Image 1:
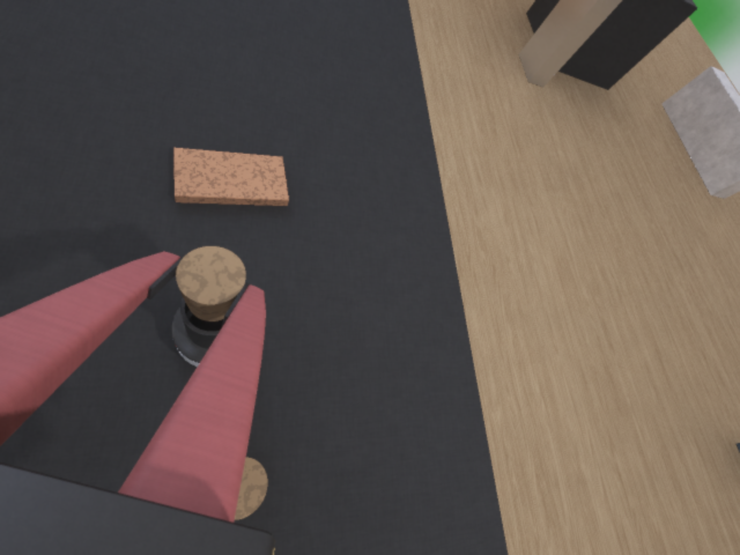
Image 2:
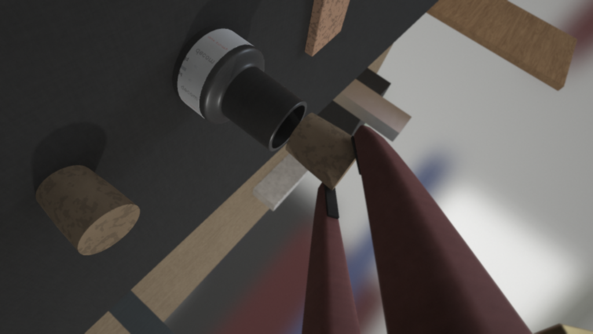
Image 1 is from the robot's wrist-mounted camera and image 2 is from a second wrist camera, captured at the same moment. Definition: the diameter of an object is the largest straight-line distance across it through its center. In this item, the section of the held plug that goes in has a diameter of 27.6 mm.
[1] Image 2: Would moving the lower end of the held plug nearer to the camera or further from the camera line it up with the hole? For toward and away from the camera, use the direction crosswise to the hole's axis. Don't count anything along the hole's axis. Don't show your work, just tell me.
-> Nearer
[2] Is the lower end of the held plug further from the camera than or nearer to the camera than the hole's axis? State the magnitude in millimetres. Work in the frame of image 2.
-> Further, 1.0 mm
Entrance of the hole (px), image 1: [213, 306]
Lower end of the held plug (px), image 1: [213, 299]
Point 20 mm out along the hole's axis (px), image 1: [212, 293]
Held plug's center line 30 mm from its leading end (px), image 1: [212, 276]
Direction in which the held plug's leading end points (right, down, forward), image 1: [-0.36, 0.40, 0.84]
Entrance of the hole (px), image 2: [288, 127]
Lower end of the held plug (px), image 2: [299, 132]
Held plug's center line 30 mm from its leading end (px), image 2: [344, 165]
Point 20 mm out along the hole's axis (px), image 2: [318, 149]
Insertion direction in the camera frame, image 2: [-0.78, -0.60, 0.18]
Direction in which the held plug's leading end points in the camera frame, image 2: [-0.78, -0.60, 0.17]
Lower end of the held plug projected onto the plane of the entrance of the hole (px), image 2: [290, 125]
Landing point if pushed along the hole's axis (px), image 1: [213, 303]
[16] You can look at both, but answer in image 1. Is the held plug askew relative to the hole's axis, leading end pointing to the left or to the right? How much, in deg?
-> 0 degrees
